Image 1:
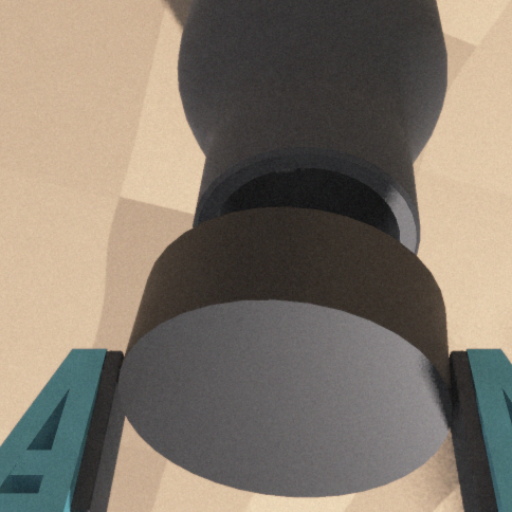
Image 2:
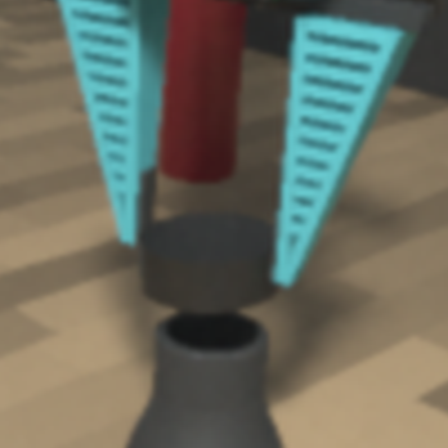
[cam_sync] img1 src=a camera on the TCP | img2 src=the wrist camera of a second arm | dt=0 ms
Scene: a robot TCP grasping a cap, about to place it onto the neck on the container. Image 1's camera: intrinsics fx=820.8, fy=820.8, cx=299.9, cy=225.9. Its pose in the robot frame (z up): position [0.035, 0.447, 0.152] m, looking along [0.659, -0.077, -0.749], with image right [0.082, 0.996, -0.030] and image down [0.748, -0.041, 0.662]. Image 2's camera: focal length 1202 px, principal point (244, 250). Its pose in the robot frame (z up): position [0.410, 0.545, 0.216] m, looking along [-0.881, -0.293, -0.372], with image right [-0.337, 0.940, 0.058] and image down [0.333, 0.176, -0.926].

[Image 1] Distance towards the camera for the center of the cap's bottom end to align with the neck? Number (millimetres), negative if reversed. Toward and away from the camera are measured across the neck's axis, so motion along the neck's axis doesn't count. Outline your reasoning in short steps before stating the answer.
Image 1: leading end at (294, 317), neck at (306, 242)
Image 2: leading end at (210, 284), neck at (212, 330)
Let g be the gap along the axis, d the offset away from image 1's camera, and s the offset to the right in image 1
s ≈ -1.2 mm
In image 1 it looks 10.1 mm out along the axis: 0.68 g + 0.74 d + 0.01 s = 10.1
In image 2 it looks 13.0 mm out along the axis: 0.9 g - 0.39 d - 0.19 s = 13.0
Solving: g = 14.4 mm, d = 0.4 mm
So: 0.4

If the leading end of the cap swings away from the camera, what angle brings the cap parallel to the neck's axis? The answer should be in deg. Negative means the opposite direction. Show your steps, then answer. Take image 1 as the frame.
If it were straight, the cap would be seen about 48° from end-on
It's seen about 49° from end-on
Its back end leans 49 - 48 = 1° further from the camera, so its leading end points nearer to the camera
So: 1

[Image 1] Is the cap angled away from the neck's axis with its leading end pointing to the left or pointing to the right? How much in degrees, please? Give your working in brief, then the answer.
Leading end at (294, 317)
10 mm back along its center line: (287, 379)
If it were straight, that would be at (291, 378)
The difference has a component of 4.0 px to the left
At about 8.11 px/mm, that's 4.0 / 8.11 = 0.5 mm
Its back end leans asin(0.5 / 10) = 3° that way, so its leading end points to the right
So: Right, 3°
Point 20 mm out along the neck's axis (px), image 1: (302, 348)
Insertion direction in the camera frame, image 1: [0.03, -0.66, 0.75]
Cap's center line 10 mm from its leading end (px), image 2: (209, 252)
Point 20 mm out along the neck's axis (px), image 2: (215, 267)
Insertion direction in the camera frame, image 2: [-0.06, 0.93, 0.37]
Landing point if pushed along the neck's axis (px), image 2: (207, 330)
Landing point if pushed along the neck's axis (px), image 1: (297, 244)
